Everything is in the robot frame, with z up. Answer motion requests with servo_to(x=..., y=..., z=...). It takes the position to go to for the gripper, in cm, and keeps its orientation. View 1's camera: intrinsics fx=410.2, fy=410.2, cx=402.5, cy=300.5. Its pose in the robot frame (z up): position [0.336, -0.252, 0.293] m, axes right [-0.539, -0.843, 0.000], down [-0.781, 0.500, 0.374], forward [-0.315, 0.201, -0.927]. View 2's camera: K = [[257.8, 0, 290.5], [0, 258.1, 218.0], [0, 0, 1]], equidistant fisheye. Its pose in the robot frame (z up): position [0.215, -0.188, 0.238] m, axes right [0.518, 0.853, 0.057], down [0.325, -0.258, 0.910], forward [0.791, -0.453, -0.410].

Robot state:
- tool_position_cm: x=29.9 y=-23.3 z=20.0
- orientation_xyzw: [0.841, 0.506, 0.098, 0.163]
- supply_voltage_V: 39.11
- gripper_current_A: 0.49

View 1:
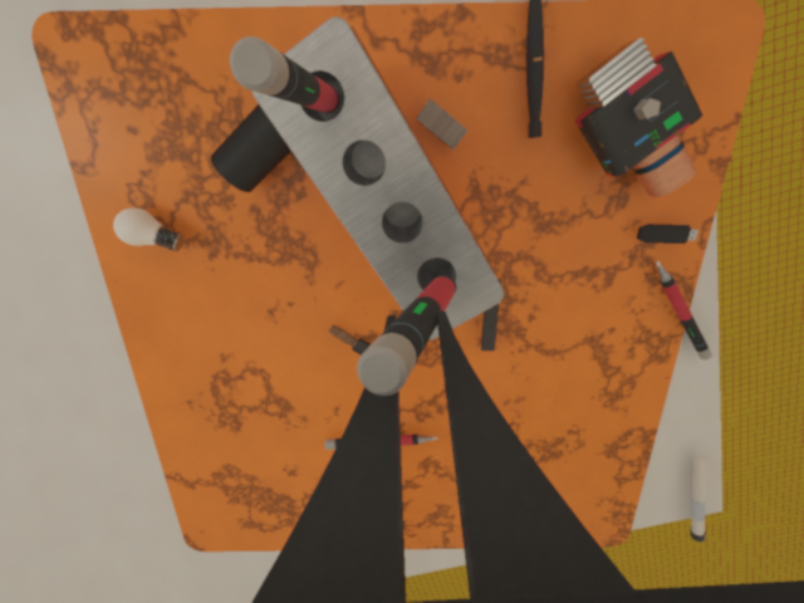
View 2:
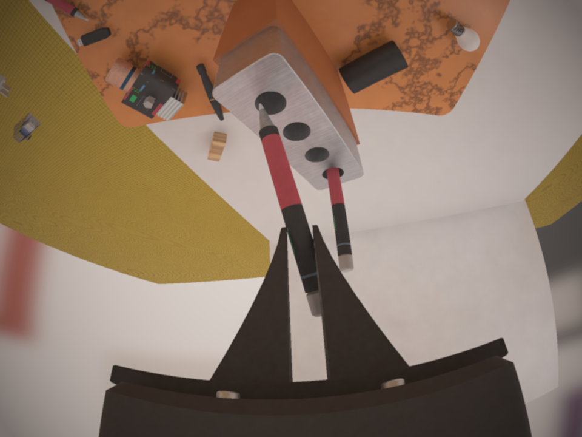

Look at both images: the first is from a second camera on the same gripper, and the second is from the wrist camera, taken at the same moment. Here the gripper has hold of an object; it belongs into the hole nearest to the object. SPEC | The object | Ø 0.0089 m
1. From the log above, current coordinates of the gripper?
x=29.9 y=-23.3 z=20.0
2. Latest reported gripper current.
0.49 A
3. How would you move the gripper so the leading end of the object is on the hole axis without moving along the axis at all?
servo_to(x=30.2, y=-22.9, z=20.0)
